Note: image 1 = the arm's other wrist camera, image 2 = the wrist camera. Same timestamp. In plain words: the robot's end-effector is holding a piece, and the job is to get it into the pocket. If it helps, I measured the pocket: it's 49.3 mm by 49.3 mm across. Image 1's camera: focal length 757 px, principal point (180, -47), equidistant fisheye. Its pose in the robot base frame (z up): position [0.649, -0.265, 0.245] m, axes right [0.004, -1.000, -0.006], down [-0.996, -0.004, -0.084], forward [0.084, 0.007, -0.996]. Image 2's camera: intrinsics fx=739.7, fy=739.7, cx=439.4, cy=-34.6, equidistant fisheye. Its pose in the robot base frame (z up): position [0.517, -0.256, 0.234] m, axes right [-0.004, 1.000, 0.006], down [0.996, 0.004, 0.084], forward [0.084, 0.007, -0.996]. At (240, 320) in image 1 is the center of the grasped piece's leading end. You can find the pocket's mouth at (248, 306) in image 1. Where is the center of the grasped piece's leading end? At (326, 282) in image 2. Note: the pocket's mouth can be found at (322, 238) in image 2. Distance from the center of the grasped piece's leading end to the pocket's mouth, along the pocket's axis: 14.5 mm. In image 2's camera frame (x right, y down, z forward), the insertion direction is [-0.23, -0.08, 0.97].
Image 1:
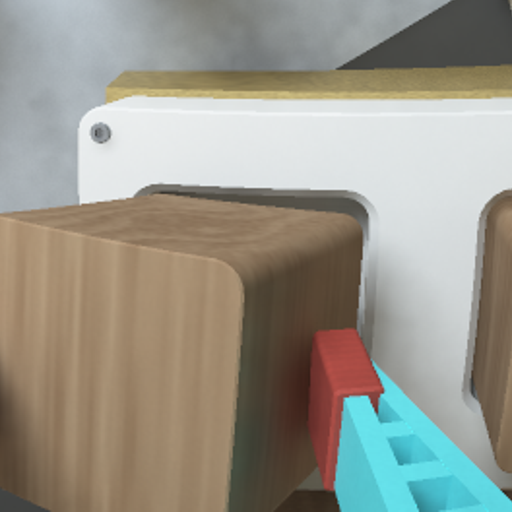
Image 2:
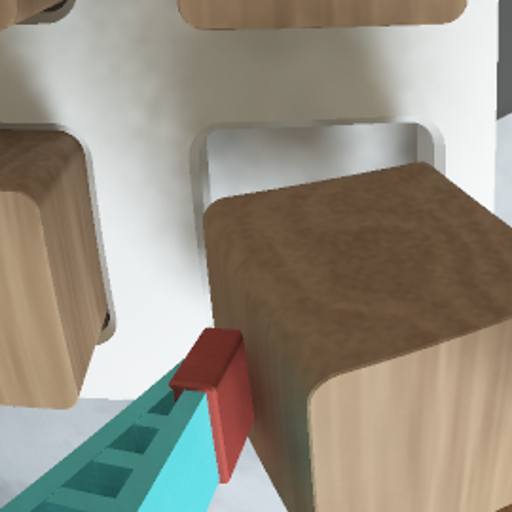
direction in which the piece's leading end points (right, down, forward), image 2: [-0.52, -0.19, 0.84]
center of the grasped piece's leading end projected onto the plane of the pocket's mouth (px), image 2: (320, 250)
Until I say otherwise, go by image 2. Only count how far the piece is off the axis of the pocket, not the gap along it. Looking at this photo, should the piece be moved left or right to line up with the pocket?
It should be moved right.
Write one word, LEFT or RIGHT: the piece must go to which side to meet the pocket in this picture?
RIGHT
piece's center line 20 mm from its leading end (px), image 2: (372, 341)
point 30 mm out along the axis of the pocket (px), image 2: (336, 310)
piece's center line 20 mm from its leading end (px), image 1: (188, 345)
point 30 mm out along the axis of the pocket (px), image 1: (223, 366)
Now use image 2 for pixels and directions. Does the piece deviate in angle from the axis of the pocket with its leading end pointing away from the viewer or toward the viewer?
toward
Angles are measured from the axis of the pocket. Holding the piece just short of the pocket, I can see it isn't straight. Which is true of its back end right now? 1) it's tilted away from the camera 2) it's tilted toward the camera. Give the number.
1
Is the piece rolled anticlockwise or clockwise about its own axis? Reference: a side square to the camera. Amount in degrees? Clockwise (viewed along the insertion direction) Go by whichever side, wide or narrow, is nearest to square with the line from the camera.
28° clockwise
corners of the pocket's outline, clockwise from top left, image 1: (136, 191), (371, 199), (357, 410), (137, 393)
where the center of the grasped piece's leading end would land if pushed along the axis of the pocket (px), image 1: (251, 294)
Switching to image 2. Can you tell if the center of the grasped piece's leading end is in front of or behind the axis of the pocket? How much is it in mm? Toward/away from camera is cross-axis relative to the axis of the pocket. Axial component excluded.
2.8 mm behind
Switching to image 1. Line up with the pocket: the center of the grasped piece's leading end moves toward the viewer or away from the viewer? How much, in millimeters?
2.9 mm away
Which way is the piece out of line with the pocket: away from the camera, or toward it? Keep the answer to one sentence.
It is out of line toward the camera.
